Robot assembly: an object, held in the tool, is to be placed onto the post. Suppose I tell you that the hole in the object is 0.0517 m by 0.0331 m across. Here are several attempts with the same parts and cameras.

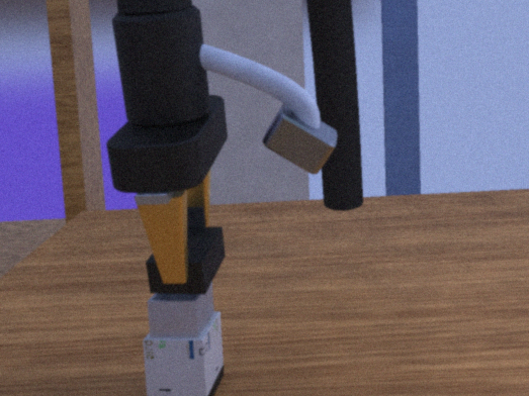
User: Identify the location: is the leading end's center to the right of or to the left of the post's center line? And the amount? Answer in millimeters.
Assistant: right, 6 mm
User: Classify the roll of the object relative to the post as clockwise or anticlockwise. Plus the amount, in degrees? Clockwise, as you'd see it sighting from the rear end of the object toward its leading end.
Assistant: clockwise, 3.4°
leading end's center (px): (189, 274)
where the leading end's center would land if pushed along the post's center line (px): (190, 290)

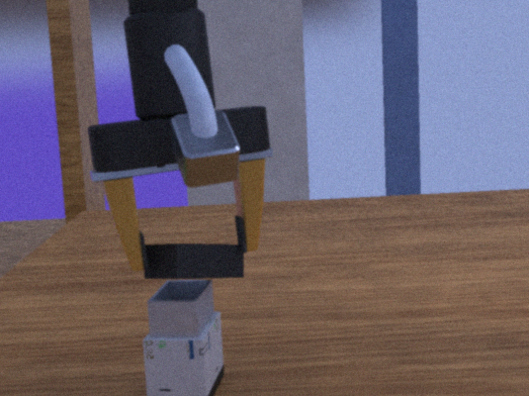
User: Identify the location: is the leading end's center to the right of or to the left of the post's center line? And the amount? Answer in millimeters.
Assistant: right, 9 mm
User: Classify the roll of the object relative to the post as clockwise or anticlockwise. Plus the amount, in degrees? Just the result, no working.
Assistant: clockwise, 39.2°
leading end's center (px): (194, 278)
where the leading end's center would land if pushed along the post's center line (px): (195, 290)

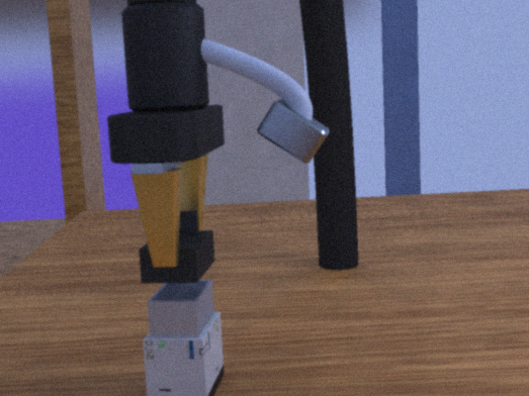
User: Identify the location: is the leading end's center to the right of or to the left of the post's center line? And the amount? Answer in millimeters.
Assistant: 0 mm
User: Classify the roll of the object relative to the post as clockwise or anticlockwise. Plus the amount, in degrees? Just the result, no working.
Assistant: 0.0°
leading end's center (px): (179, 272)
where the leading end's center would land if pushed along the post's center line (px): (181, 290)

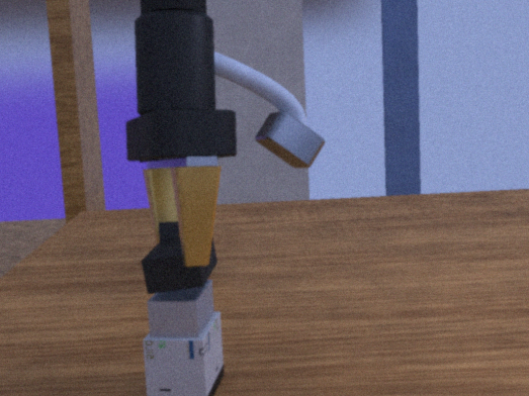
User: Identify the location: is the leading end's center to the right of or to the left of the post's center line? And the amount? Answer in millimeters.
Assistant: right, 3 mm
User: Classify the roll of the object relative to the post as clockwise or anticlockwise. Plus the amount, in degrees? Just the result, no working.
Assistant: anticlockwise, 1.6°
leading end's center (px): (184, 277)
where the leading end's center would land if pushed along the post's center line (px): (185, 289)

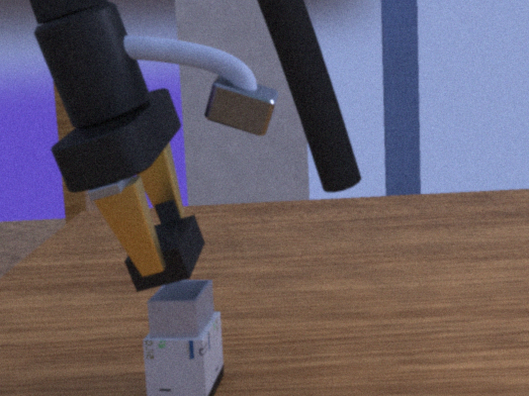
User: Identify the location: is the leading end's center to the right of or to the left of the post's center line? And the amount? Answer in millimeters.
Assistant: left, 5 mm
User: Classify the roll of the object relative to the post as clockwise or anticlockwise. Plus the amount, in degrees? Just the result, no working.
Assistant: 0.0°
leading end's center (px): (172, 266)
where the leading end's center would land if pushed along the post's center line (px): (174, 290)

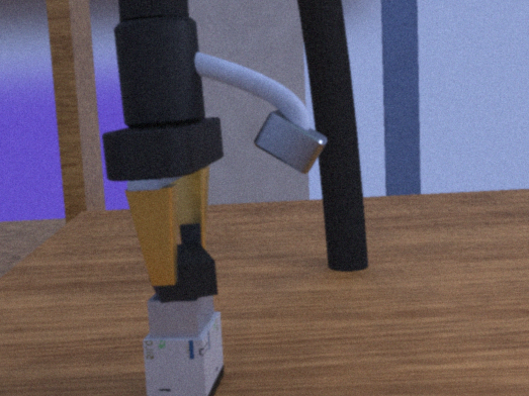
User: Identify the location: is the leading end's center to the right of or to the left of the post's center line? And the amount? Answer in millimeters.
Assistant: right, 1 mm
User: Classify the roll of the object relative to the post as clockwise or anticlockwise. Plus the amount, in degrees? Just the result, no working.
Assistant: anticlockwise, 23.6°
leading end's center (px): (182, 287)
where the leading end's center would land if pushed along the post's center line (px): (182, 292)

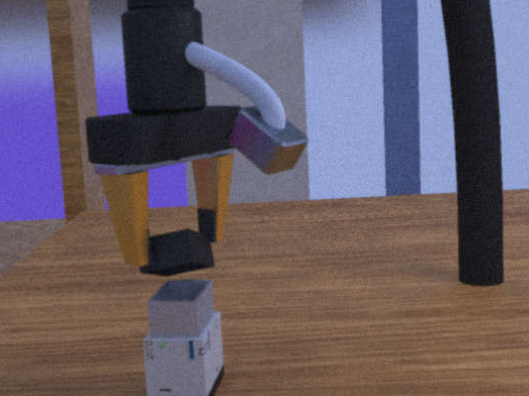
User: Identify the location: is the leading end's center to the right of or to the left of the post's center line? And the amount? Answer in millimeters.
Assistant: 0 mm
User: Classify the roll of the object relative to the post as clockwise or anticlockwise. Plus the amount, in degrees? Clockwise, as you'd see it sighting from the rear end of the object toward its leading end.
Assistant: clockwise, 0.5°
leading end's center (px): (179, 269)
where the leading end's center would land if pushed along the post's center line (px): (180, 286)
